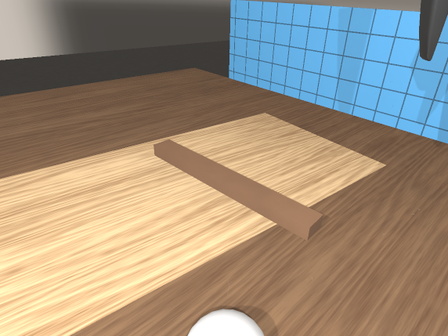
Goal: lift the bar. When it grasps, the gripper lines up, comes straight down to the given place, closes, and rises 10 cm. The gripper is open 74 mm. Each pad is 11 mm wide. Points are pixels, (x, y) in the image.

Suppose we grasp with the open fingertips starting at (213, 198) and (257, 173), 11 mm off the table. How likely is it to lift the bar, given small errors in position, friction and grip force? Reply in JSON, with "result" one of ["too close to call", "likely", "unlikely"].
{"result": "likely"}
